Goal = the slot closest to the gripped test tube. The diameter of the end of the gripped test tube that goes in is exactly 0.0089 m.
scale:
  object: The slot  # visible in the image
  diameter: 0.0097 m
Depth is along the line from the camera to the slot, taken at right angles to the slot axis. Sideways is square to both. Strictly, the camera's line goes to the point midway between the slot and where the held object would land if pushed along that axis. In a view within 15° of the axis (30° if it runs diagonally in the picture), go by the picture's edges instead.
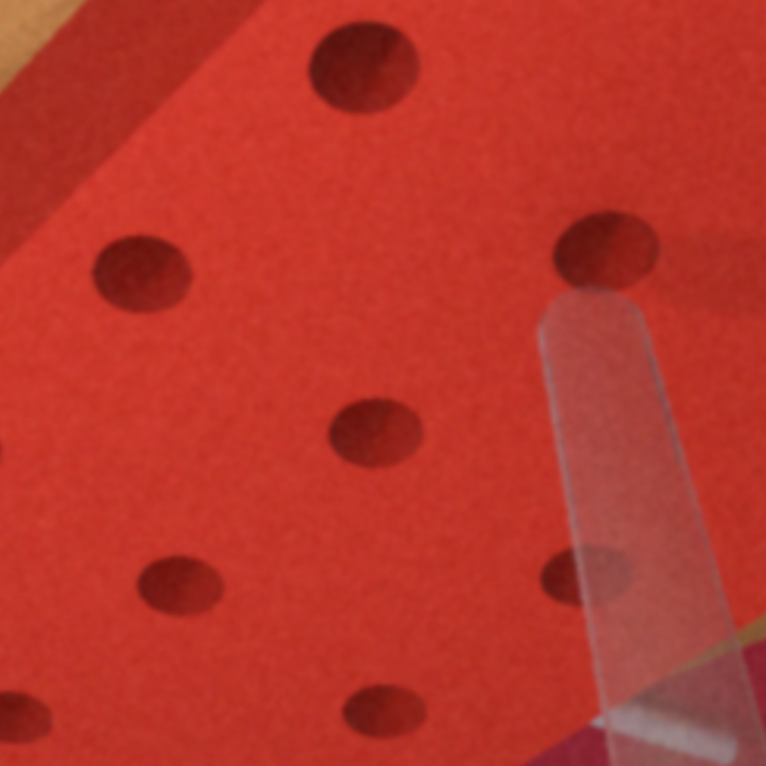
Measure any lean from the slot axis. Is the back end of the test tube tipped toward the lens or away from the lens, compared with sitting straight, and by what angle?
Toward the lens, 8.8°
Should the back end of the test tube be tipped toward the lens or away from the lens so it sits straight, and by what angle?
Away from the lens, 8.8°
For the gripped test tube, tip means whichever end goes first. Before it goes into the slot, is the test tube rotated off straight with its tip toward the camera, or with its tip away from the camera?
It's rotated with its tip away from the camera.
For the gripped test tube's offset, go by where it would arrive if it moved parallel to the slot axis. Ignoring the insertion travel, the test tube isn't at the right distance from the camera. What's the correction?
Move it farther from the camera.
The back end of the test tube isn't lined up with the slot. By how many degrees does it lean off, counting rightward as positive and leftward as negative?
-3.1°
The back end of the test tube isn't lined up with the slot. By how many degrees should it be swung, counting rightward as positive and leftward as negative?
+3.1°
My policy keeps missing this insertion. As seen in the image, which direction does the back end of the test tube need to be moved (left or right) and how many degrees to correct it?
Right, 3.1 degrees
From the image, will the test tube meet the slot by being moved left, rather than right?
No
